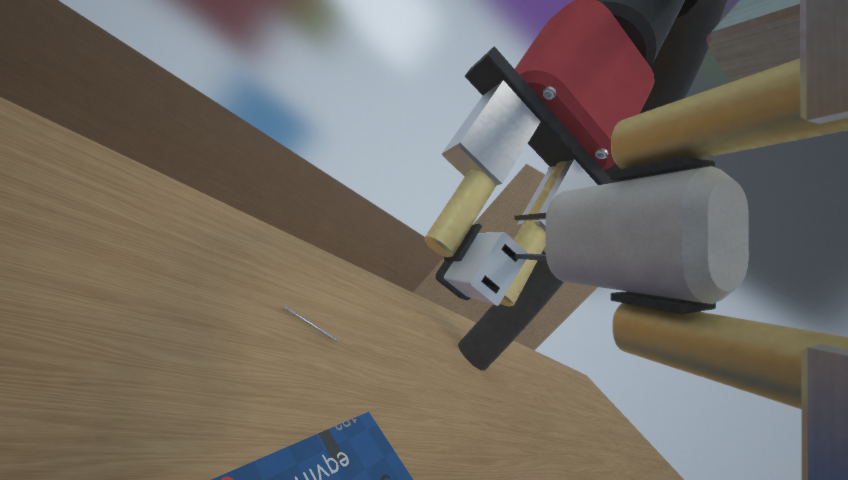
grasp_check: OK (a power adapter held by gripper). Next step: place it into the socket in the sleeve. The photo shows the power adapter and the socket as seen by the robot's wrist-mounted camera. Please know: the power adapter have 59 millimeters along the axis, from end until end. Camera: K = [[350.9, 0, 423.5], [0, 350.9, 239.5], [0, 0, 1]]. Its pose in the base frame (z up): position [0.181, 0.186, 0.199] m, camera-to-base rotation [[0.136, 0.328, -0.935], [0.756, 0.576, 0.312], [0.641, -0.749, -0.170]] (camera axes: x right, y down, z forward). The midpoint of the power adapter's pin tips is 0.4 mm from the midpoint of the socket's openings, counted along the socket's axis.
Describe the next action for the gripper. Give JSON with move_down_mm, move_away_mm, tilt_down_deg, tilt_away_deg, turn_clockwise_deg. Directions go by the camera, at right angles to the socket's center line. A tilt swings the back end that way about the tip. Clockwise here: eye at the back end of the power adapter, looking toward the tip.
{"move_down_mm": 10.9, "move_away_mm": -7.5, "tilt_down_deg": 0, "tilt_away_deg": 0, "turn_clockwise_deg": 38}
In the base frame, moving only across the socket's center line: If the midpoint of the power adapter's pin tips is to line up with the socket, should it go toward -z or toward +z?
-z
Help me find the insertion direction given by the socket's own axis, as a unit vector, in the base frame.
[-0.92, 0.00, -0.40]
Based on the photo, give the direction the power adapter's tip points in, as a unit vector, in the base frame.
[-0.92, 0.00, -0.40]
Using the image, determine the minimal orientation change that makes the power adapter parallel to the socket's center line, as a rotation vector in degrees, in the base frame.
[0, 0, 0]
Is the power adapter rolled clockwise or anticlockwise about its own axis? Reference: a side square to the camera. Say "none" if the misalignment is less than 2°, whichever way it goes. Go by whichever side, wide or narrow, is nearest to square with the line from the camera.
none
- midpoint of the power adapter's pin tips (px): [521, 237]
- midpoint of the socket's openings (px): [500, 268]
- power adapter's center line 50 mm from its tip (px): [678, 235]
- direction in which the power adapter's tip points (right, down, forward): [-0.38, 0.00, 0.92]
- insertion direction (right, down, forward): [-0.38, 0.00, 0.92]
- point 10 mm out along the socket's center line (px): [520, 271]
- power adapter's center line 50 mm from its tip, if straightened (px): [678, 235]
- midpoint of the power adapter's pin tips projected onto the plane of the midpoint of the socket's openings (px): [521, 237]
